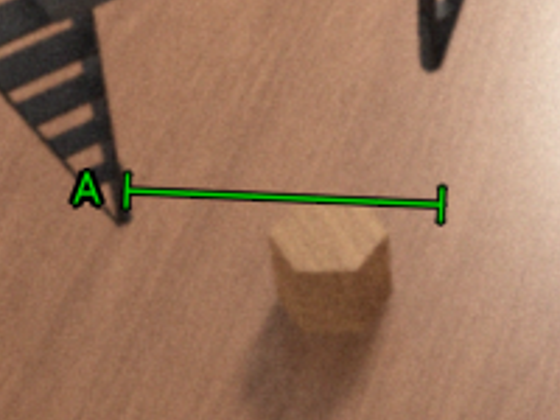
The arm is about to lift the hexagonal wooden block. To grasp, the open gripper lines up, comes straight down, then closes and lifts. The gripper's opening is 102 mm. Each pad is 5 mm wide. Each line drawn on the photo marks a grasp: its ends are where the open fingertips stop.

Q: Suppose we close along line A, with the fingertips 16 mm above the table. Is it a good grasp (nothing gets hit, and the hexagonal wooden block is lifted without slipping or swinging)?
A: No.
